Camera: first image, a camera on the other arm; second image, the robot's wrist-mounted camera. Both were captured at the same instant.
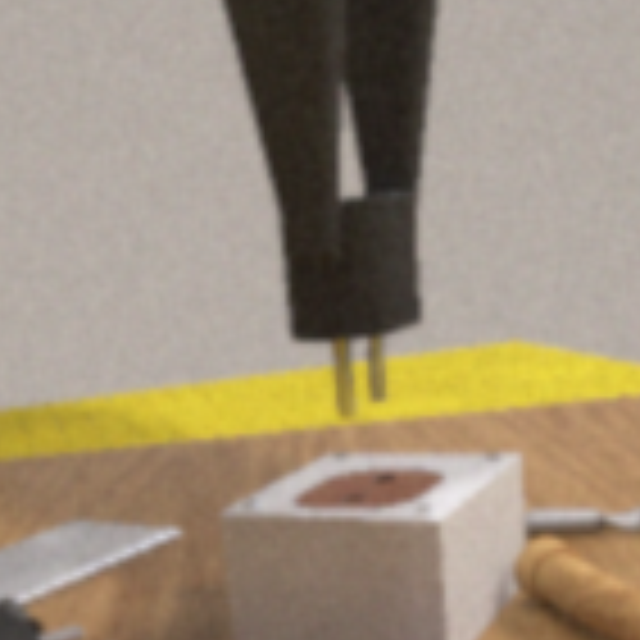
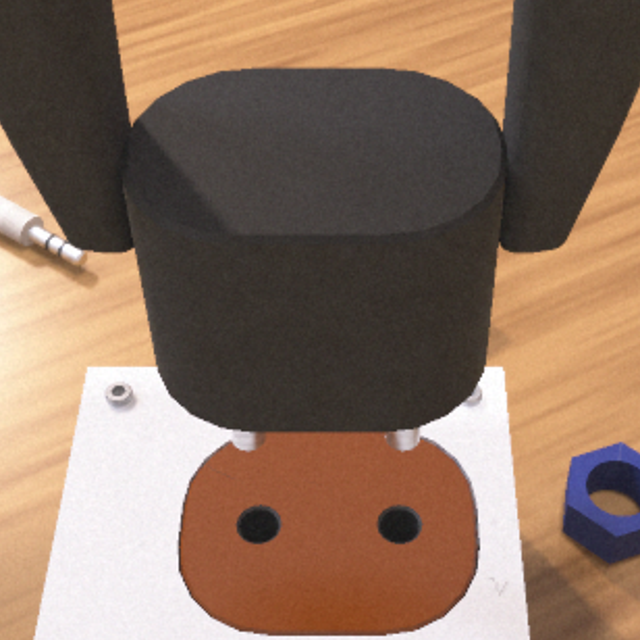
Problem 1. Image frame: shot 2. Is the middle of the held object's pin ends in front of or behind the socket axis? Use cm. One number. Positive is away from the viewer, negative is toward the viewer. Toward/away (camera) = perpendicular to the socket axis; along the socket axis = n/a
0.00
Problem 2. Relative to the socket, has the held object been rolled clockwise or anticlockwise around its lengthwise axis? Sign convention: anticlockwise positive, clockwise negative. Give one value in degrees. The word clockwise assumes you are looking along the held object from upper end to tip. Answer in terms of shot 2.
0
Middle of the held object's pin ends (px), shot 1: (363, 408)
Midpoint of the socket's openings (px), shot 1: (369, 488)
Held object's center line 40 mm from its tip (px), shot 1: (349, 233)
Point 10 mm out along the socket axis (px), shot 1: (366, 447)
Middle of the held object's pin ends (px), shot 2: (326, 438)
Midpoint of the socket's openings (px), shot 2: (329, 524)
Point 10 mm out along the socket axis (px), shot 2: (327, 482)
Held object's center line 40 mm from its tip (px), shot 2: (316, 203)
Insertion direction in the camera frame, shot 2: [0.00, 0.70, 0.72]
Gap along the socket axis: 1.93 cm
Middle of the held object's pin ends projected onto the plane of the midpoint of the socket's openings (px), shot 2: (329, 524)
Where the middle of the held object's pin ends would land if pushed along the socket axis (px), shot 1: (369, 488)
